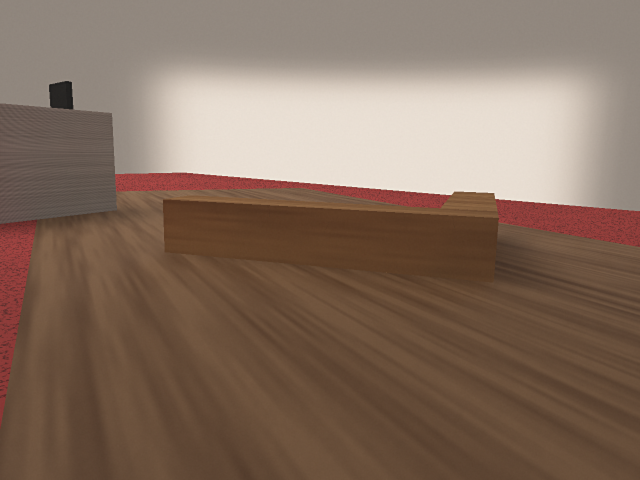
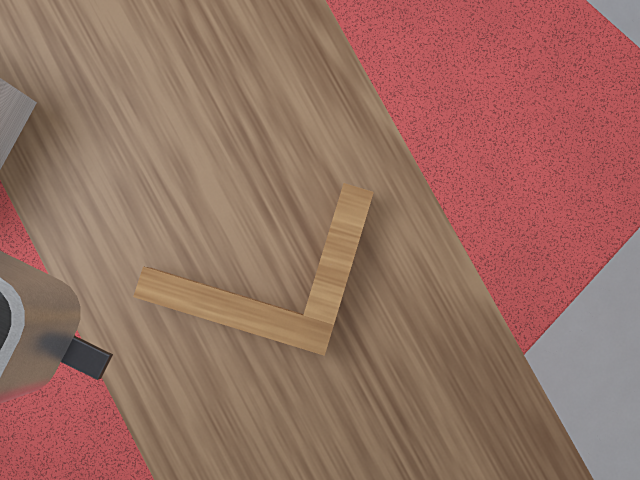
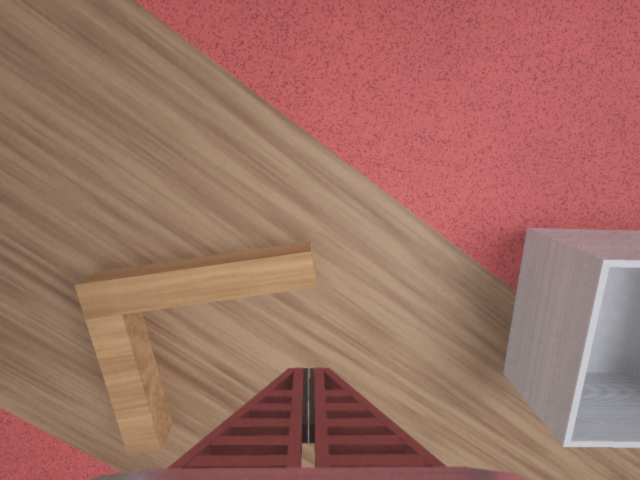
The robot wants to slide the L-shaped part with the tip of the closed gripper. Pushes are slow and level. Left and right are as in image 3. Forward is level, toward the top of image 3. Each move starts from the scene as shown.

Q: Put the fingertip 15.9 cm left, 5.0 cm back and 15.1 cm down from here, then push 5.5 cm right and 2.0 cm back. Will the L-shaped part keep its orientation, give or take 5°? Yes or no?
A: No

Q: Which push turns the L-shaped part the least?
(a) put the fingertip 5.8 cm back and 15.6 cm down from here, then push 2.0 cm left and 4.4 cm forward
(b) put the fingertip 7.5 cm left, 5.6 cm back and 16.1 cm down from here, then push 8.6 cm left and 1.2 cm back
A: (b)
